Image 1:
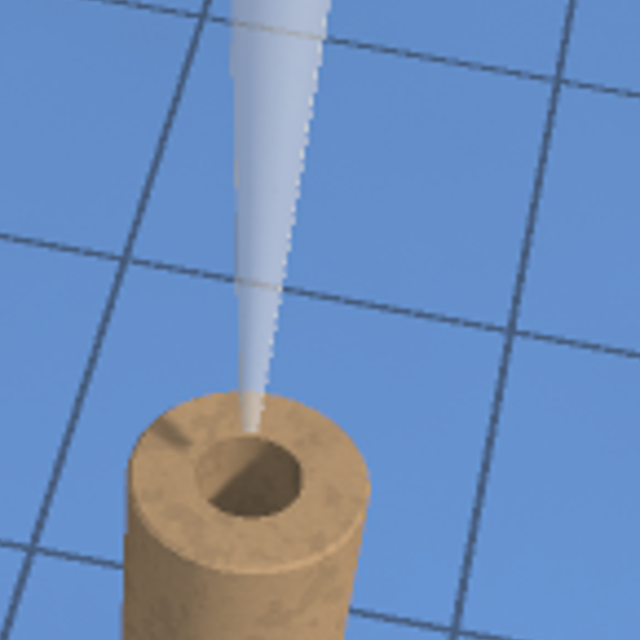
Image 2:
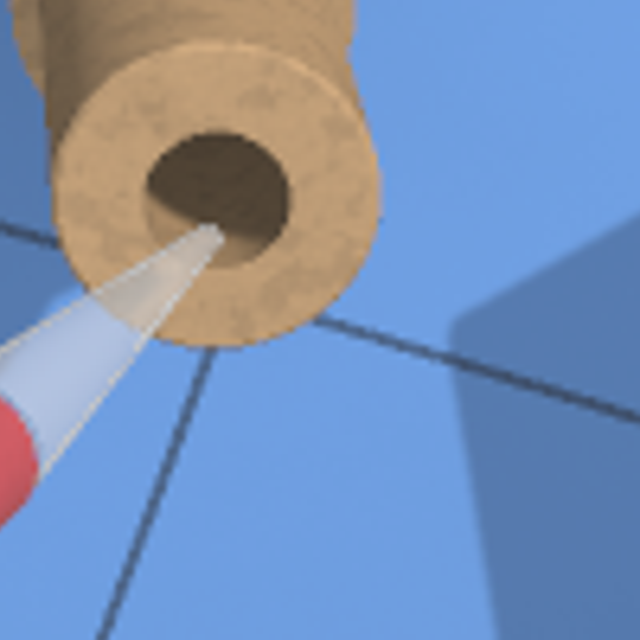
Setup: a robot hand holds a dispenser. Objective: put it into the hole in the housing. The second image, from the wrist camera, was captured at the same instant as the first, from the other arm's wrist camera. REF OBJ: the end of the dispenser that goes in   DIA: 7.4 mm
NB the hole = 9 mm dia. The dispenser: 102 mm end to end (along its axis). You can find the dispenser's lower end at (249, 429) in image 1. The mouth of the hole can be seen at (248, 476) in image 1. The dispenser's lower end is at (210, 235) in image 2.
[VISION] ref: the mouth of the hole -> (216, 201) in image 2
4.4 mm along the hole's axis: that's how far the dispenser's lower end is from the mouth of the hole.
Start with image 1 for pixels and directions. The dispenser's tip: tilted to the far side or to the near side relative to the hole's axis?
Near side

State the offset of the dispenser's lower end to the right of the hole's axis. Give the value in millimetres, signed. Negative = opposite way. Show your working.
Tip at (249, 429), hole at (248, 476)
Gap along the axis ≈ 4.4 mm
Pushed straight in, it lands at (244, 471)
Its miss has a component of 4.7 px left
Scale that way ≈ 12.14 px/mm
Offset = 4.7 / 12.14 = 0.4 mm
Answer: -0.4

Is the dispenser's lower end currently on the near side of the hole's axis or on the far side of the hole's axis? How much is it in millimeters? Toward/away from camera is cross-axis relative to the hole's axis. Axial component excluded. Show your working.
Image 1: tip at (249, 429), hole at (248, 476)
Image 2: tip at (210, 235), hole at (216, 201)
Let g be the gap along the axis, d the offset away from image 1's camera, and s the offset to the right in image 1
s ≈ -0.4 mm
In image 1 it looks 3.6 mm out along the axis: 0.71 g + 0.71 d = 3.6
In image 2 it looks -0.7 mm across the axis (right is positive): -0.94 d + 0.35 s = -0.7
Solving: g = 4.5 mm, d = 0.6 mm
Answer: 0.6 mm to the far side

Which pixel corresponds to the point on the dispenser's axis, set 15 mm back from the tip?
(263, 230)

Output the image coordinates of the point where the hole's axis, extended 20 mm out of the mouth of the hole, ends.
(270, 273)

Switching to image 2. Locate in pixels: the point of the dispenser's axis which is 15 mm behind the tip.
(112, 324)

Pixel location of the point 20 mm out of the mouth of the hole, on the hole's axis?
(240, 348)

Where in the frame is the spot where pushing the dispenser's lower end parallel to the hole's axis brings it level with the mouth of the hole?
(206, 205)
